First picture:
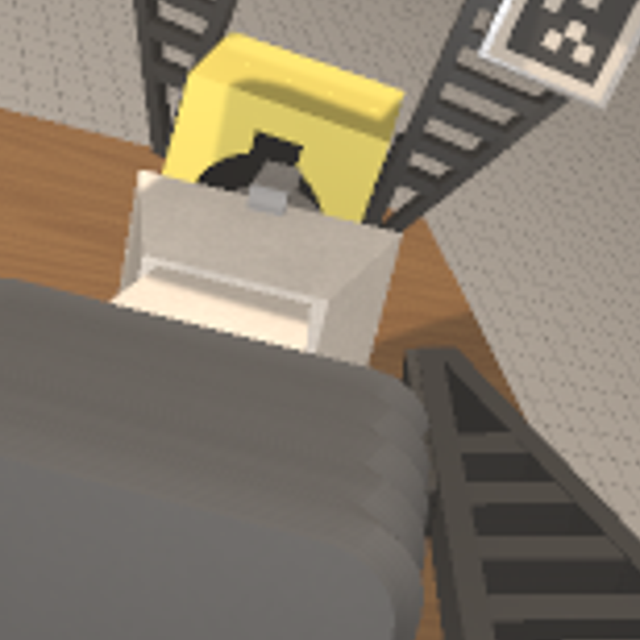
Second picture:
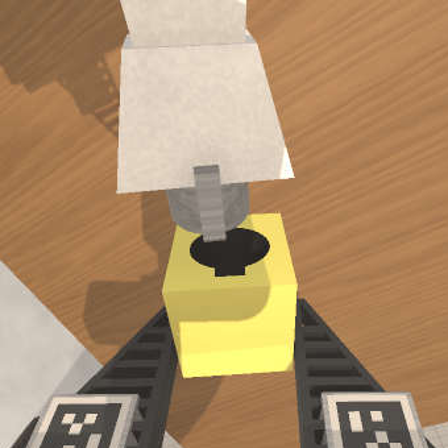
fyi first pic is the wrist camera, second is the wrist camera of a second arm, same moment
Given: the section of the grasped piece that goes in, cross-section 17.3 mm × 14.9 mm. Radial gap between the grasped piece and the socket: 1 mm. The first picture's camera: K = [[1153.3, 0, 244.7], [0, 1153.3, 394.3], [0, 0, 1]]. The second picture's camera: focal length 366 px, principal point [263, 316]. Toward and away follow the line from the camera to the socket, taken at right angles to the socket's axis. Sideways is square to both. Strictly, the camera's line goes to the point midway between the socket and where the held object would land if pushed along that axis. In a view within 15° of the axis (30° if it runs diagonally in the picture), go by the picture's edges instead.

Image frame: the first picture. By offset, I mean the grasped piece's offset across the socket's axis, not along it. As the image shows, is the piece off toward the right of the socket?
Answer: Yes
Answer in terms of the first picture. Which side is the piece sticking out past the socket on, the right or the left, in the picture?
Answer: right
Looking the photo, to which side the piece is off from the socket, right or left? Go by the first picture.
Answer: Right
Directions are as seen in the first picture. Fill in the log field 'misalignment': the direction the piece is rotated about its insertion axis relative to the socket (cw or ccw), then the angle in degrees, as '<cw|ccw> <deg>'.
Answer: ccw 6
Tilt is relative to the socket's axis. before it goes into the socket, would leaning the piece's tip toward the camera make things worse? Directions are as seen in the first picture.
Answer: no
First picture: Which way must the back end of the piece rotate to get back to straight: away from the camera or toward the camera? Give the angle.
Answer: Away from the camera, 6°
